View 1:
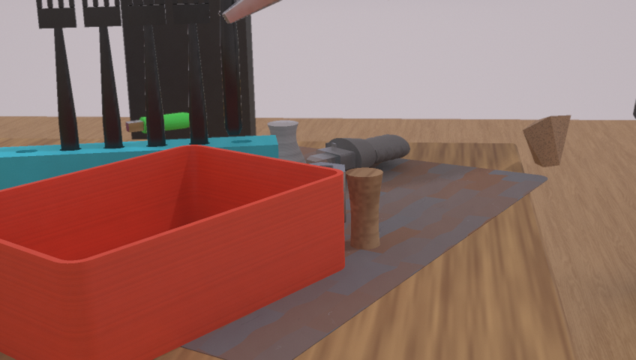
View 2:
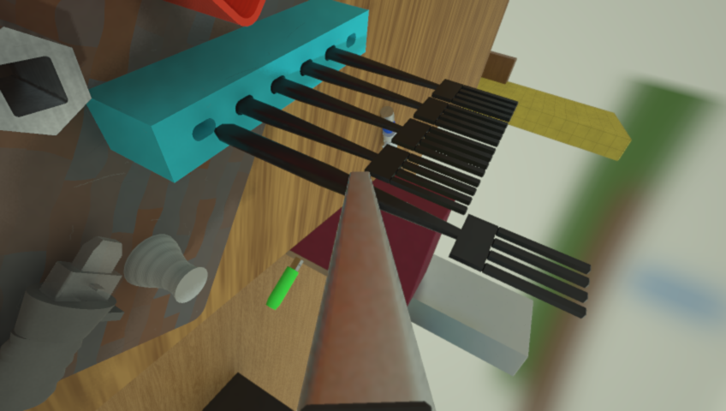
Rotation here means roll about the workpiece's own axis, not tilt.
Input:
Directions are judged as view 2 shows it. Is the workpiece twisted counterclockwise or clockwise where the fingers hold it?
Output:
Clockwise
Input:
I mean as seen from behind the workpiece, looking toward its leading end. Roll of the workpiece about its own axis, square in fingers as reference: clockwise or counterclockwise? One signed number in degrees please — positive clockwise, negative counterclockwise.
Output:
9
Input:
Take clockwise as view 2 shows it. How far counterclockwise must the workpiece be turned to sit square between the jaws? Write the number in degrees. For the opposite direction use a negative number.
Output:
9
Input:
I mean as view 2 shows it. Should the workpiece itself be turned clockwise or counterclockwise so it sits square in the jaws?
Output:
Counterclockwise
